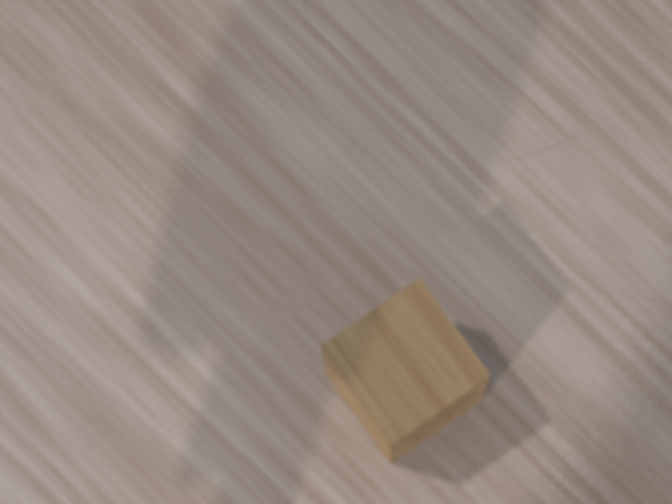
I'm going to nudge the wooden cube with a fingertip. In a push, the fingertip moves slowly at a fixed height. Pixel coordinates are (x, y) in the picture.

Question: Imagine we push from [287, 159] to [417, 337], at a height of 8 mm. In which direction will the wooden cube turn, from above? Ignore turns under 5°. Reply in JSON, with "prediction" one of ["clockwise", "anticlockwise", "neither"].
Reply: {"prediction": "clockwise"}
